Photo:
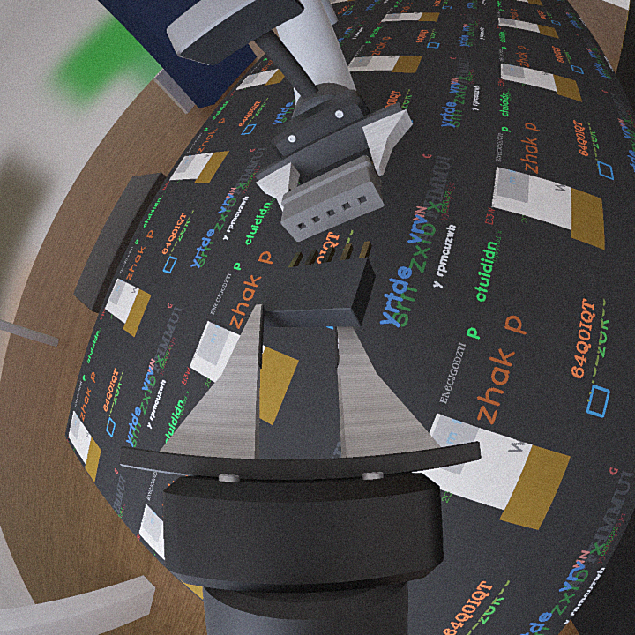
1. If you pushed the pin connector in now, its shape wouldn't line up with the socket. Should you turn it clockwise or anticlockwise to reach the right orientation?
Turn it anticlockwise.
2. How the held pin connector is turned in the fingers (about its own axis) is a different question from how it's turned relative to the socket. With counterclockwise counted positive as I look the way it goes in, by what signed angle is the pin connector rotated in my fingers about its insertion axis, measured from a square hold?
30°
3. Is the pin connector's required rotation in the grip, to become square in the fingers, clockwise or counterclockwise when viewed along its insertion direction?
Clockwise
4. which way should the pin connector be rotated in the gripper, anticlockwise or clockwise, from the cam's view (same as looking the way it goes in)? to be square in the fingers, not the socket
clockwise
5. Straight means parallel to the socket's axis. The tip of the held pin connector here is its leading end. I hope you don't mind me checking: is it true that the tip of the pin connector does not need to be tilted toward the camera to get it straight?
No
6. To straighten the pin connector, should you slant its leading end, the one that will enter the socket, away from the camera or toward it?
toward
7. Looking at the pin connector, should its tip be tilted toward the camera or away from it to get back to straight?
toward
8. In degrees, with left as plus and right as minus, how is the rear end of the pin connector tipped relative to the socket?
+17°
